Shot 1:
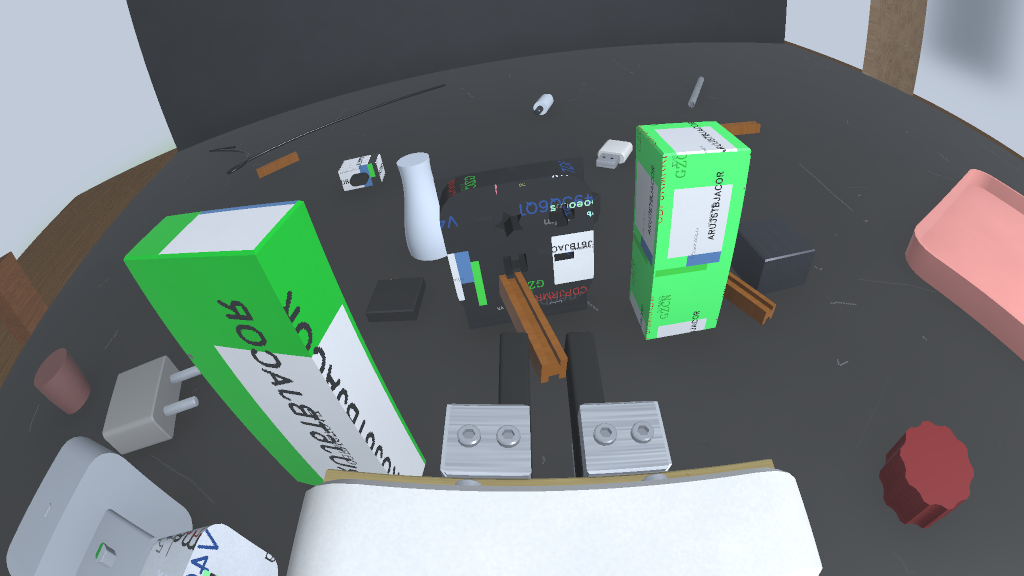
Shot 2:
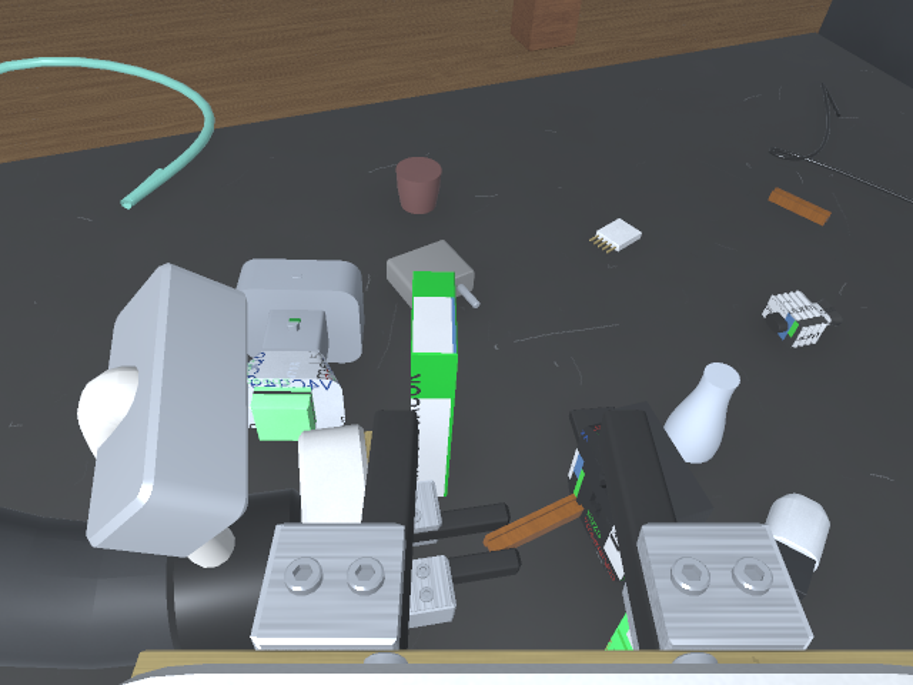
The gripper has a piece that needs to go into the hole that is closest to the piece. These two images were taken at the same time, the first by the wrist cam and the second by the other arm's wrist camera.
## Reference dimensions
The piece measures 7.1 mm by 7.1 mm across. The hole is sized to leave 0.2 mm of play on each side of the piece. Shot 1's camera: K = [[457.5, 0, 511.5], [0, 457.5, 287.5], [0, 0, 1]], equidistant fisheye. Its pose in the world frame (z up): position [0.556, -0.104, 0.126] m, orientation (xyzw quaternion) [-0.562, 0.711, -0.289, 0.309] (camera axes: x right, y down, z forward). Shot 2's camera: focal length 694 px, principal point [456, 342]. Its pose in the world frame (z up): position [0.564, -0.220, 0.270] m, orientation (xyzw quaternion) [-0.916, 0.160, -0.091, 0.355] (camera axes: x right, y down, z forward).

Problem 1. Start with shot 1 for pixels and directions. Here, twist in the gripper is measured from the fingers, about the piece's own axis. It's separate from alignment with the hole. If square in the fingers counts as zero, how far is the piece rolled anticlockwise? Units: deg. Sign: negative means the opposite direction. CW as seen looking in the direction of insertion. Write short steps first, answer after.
Across its tip, its midline runs from [499, 284] to [520, 280]
Square in the fingers, that would run from [499, 284] to [520, 280]
So it's rolled about 0°
=> 0

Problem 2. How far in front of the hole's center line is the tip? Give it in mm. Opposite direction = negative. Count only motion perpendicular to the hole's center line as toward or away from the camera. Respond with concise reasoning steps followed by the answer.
Shot 1: tip at [509, 282], hole at [515, 264]
Shot 2: tip at [576, 505], hole at [595, 504]
Let g be the gap along the axis, d the offset away from shot 1's camera, and s the offset to the right in shot 1
s ≈ -3.0 mm
In shot 1 it looks 5.3 mm out along the axis: 0.6 g + 0.8 d + 0.01 s = 5.3
In shot 2 it looks 7.0 mm out along the axis: 0.93 g + 0.33 d - 0.17 s = 7.0
Solving: g = 6.3 mm, d = 1.9 mm
=> -1.9

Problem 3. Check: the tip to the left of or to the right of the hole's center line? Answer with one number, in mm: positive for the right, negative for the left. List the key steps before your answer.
Tip at [509, 282], hole at [515, 264]
Gap along the axis ≈ 6.3 mm
Pushed straight in, it lands at [507, 270]
Its miss has a component of 9.1 px to the left
Scale that way ≈ 3.05 px/mm
Offset = 9.1 / 3.05 = 3.0 mm
=> -3.0

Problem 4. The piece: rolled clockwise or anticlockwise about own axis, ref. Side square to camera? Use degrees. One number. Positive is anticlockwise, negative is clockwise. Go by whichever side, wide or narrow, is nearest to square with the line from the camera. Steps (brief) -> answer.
Across its tip, its midline runs from [499, 284] to [520, 280]
Square to the camera, that would run from [499, 287] to [519, 277]
So it's rolled about 20° clockwise
=> -20

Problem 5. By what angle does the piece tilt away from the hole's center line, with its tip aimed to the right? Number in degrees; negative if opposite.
-10

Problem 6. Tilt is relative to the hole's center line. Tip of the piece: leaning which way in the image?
Left

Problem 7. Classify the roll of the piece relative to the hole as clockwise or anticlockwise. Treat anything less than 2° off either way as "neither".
clockwise

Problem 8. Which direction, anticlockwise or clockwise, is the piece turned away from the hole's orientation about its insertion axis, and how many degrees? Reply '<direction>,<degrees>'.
clockwise,7
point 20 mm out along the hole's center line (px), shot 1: [524, 304]
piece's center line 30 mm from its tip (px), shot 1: [542, 347]
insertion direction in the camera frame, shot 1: [-0.12, -0.63, 0.77]
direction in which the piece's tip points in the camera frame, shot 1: [-0.30, -0.59, 0.75]
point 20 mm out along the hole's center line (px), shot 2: [547, 517]
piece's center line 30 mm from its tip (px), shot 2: [510, 537]
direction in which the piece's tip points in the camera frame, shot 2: [0.88, -0.31, 0.35]
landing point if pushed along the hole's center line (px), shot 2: [591, 501]

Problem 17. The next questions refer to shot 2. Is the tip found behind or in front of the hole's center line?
behind

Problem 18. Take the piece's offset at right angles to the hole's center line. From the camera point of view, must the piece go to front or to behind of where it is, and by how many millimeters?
To front, 3.1 mm
